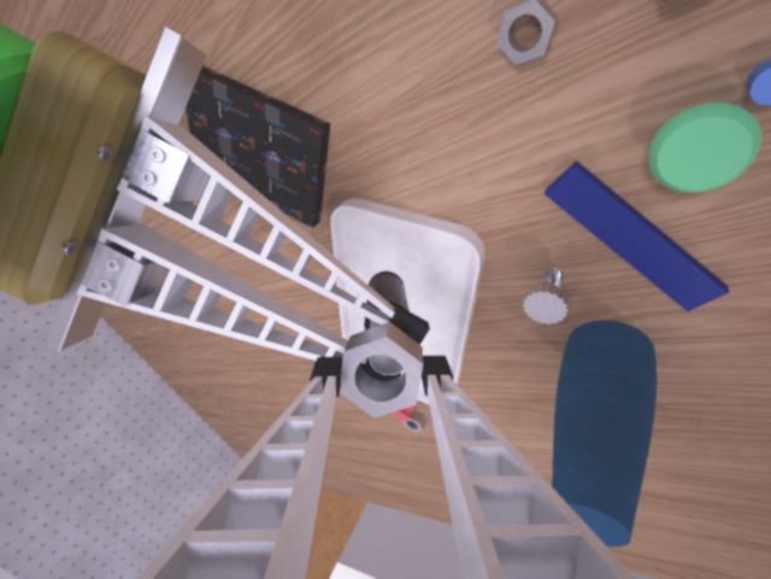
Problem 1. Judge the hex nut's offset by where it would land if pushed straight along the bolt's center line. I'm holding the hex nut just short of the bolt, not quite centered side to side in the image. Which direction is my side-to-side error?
Leftward.
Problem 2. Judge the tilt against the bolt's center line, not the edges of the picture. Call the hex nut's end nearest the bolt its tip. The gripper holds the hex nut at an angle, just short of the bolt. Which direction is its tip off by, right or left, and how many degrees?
Right, 5 degrees
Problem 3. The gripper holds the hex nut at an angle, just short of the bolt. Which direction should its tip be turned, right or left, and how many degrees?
Left, 5 degrees
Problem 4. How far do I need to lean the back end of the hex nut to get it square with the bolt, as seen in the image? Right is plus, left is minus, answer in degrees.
5°
